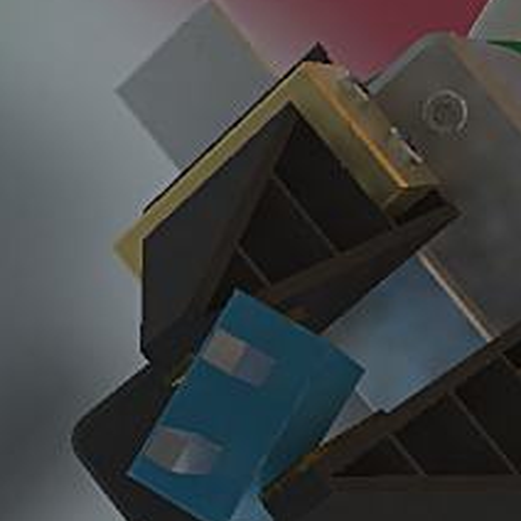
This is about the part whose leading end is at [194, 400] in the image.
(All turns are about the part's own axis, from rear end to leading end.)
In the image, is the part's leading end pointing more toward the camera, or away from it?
Toward

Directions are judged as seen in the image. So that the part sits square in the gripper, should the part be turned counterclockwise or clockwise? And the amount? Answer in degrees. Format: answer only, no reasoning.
Clockwise, 20 degrees

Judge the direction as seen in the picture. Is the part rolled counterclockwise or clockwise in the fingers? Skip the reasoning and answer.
Counterclockwise

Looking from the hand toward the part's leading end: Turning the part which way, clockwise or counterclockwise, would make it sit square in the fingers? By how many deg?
Counterclockwise, 20 degrees

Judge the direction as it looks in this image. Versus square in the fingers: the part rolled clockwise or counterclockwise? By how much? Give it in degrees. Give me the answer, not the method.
Counterclockwise, 20 degrees
